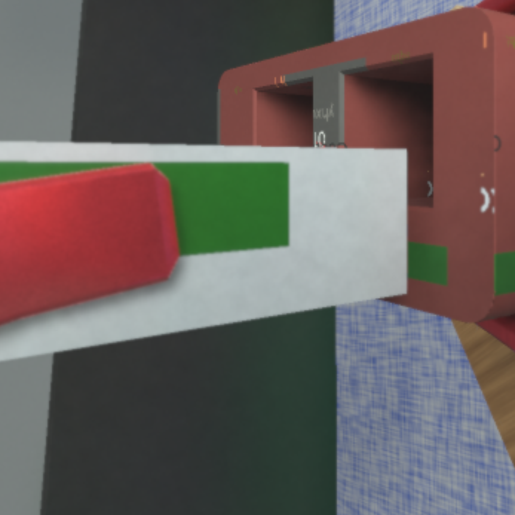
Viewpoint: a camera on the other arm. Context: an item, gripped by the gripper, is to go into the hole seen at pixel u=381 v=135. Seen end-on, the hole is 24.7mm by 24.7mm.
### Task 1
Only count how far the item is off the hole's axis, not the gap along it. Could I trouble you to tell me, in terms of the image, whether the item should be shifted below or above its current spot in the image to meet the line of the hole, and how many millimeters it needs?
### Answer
Above, 14.4 mm
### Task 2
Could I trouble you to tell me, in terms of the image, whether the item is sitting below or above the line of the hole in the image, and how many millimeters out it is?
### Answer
Below, 14.4 mm
